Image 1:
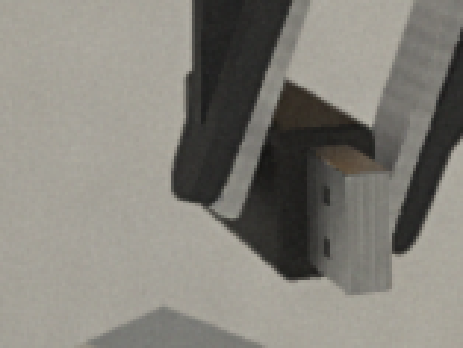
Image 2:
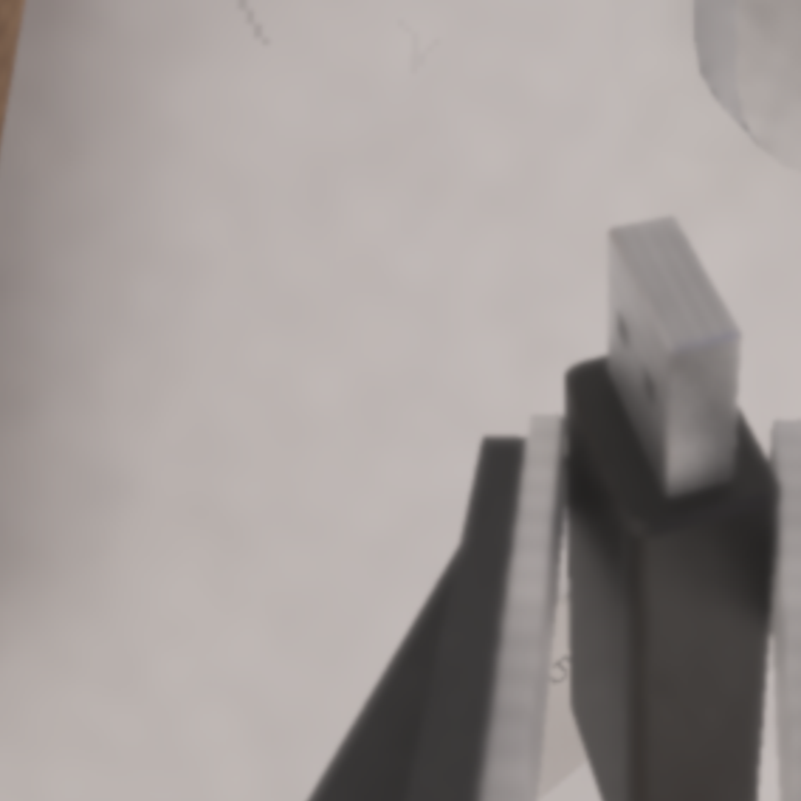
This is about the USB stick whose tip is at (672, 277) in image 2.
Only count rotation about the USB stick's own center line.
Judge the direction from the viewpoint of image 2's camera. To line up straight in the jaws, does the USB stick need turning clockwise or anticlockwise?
clockwise
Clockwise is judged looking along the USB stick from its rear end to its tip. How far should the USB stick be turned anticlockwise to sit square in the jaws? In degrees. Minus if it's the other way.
20
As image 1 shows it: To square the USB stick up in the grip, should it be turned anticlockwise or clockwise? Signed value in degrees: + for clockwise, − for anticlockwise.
20
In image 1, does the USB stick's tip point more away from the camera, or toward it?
toward
